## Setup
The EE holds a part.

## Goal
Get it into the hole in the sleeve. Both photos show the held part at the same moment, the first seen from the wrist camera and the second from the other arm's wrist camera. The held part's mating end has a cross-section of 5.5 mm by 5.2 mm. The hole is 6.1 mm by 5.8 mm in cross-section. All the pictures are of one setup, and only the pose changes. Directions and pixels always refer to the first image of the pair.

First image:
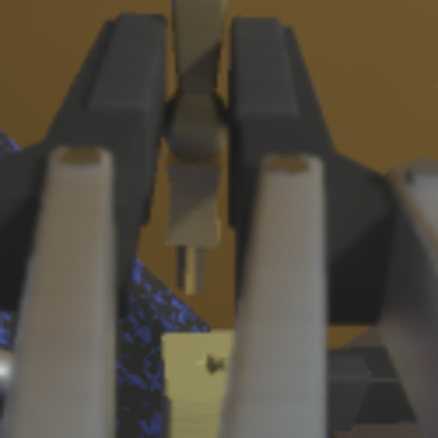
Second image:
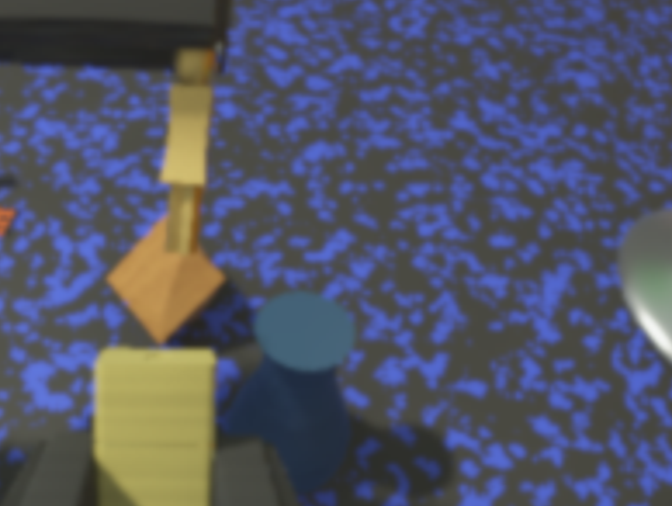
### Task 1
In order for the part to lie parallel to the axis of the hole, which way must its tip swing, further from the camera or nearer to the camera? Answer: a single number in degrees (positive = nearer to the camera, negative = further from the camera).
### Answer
-4

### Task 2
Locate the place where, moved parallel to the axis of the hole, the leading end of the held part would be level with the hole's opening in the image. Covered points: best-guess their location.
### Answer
(188, 352)

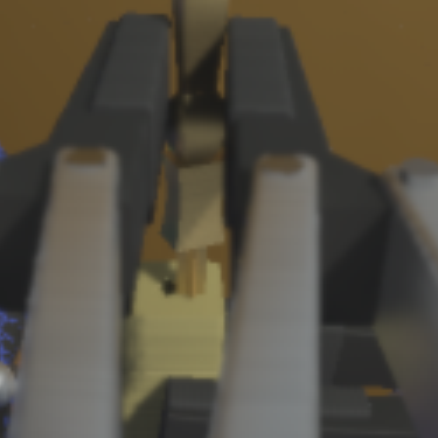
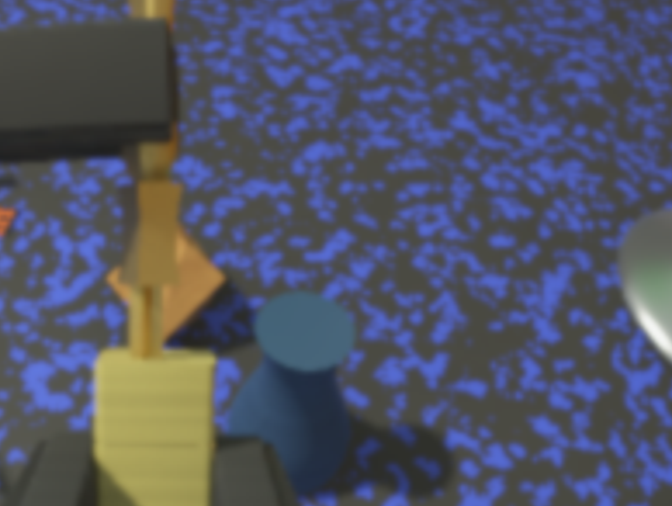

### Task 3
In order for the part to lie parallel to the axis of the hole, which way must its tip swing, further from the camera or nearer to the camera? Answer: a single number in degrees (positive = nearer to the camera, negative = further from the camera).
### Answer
0

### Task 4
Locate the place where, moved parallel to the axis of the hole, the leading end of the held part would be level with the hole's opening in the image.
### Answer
(190, 292)

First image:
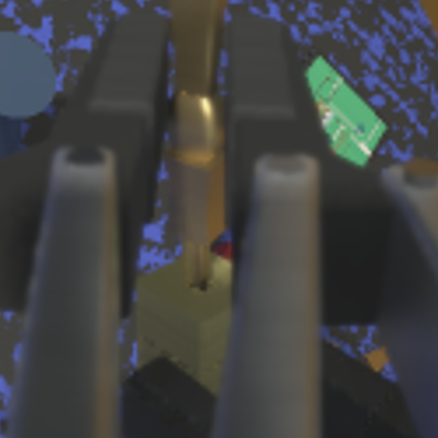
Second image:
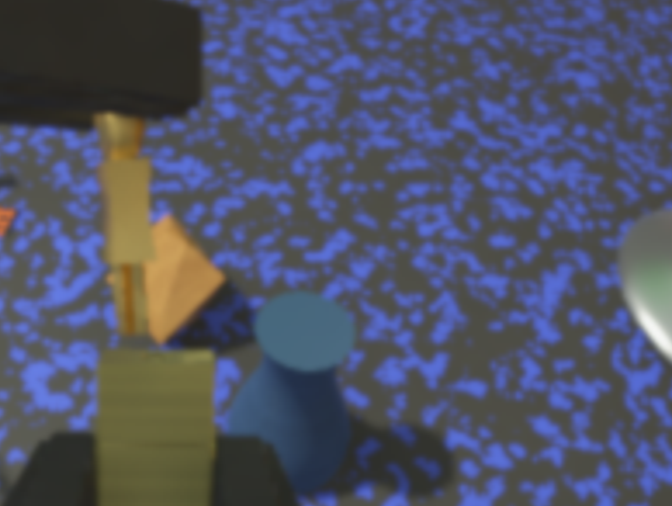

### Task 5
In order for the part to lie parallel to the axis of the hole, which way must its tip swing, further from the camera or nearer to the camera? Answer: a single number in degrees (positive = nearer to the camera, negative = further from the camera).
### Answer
5

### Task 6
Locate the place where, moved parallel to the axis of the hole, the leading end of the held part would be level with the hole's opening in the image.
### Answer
(195, 294)

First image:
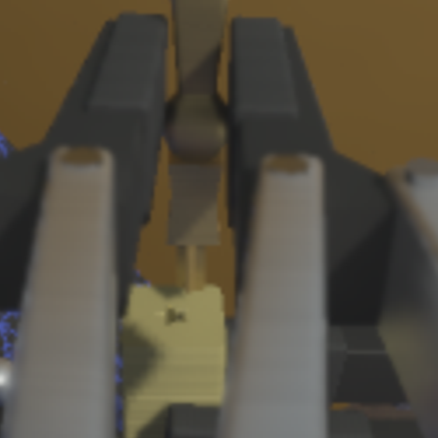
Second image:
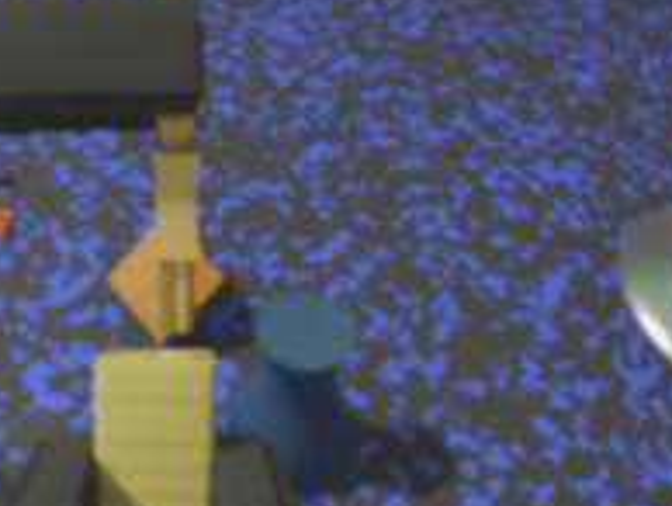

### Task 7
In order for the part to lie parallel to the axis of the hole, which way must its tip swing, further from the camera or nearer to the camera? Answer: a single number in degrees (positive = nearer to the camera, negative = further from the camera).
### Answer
1

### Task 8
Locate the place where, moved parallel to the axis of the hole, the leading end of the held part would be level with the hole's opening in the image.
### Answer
(190, 305)

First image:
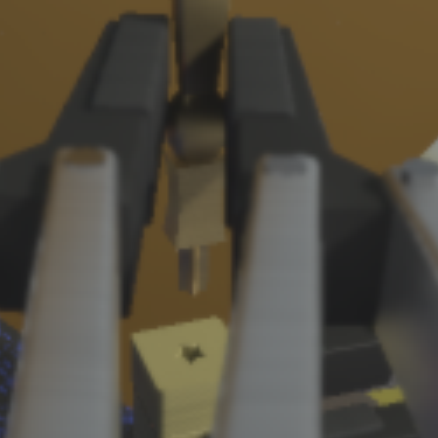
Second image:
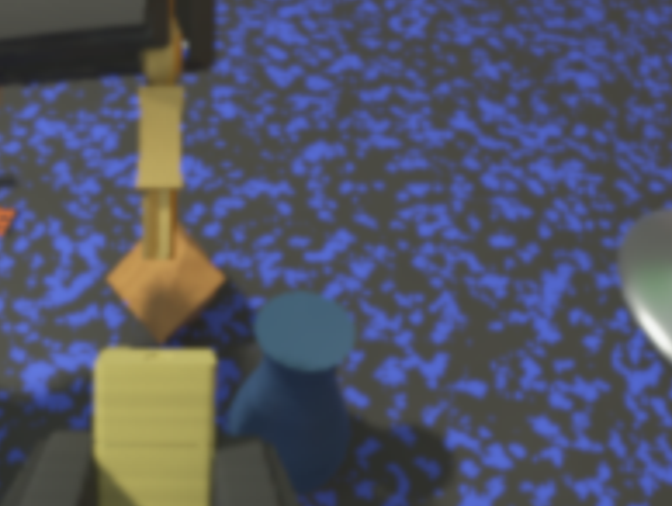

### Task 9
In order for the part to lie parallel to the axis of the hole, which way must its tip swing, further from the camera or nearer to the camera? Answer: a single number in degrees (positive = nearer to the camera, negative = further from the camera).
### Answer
0

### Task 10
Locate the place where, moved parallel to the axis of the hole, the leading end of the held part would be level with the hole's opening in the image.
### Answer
(190, 352)
